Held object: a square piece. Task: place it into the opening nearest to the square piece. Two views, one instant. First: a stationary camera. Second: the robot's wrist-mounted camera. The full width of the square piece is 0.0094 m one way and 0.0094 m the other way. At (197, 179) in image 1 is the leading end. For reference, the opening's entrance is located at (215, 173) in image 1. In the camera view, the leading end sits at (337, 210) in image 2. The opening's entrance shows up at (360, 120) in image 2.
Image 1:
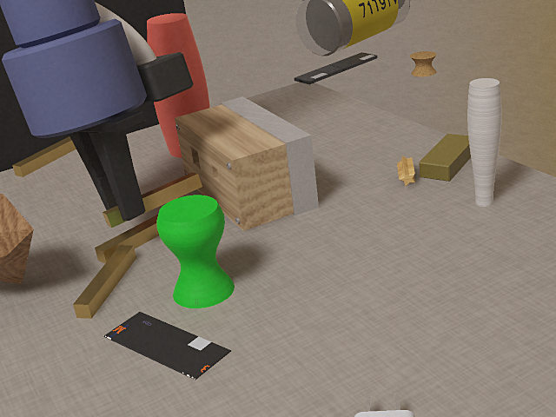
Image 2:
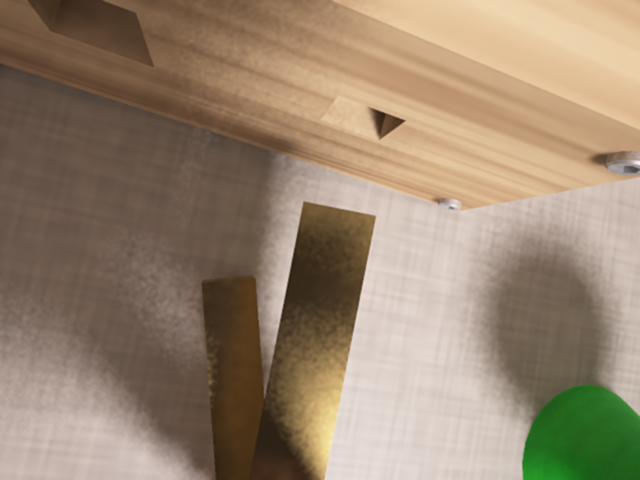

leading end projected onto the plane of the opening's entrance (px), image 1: (215, 173)
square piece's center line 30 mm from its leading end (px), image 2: (295, 425)
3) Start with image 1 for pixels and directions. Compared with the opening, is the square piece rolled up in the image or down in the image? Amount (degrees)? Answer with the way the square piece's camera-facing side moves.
up, 11.5 deg
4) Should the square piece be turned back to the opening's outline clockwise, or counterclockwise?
clockwise
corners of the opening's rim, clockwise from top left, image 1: (211, 164), (217, 169), (219, 182), (213, 177)
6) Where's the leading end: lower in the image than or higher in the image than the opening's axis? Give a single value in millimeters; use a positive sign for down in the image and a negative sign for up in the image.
0.1
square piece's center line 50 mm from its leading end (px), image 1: (129, 209)
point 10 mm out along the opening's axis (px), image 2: (343, 188)
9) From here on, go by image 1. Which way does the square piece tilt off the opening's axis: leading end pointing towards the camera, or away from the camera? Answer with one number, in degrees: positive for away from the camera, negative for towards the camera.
2.0
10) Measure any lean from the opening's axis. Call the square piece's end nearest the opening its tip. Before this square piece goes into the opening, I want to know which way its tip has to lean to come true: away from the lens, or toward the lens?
Toward the lens
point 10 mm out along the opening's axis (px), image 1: (201, 177)
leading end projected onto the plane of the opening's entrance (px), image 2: (360, 120)
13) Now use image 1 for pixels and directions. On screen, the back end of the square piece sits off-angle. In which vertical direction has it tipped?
Down
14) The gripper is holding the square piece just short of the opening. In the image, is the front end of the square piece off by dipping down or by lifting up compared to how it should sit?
up
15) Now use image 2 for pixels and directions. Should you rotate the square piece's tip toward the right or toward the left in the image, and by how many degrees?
Toward the right, 3.2°
